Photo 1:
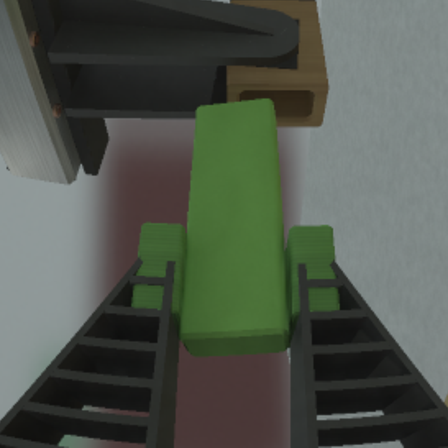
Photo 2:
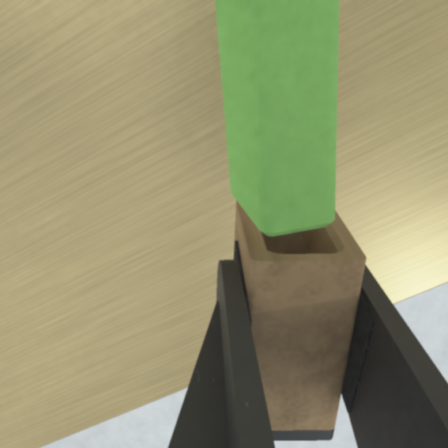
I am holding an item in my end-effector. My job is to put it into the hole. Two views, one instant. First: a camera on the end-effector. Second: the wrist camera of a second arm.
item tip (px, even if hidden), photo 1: (236, 115)
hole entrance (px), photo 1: (276, 106)
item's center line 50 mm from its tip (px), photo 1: (236, 264)
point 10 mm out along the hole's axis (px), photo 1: (277, 132)
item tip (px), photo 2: (278, 209)
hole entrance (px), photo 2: (293, 225)
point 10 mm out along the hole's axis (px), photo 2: (299, 175)
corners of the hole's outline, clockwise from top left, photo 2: (254, 204), (314, 203), (341, 251), (269, 251)
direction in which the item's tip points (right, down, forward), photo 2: [0.11, 0.86, 0.49]
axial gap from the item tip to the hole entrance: 8.2 mm
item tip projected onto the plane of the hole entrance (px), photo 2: (274, 253)
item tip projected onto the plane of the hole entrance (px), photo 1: (237, 94)

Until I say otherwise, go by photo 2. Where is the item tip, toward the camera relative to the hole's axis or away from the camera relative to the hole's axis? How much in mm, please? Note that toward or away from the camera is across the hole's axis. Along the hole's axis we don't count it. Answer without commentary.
toward, 13.0 mm

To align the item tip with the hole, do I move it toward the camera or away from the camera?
away

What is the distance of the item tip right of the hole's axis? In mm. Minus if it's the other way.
-3.0

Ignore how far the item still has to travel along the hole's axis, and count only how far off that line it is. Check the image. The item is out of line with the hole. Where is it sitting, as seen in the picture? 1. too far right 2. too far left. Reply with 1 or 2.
2

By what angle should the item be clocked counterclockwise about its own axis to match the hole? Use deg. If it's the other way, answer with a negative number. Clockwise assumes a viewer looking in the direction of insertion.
-9.3

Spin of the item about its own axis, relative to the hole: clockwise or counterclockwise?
counterclockwise

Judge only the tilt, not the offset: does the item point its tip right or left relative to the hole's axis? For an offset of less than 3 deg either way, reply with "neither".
right

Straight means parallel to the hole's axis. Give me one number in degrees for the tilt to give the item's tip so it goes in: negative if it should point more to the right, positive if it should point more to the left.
+6.7°

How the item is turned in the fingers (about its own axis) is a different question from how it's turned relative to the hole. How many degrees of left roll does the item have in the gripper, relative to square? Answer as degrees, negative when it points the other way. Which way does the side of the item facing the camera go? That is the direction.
-9.4

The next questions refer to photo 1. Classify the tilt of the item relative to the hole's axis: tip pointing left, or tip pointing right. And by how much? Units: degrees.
left, 0.9 deg
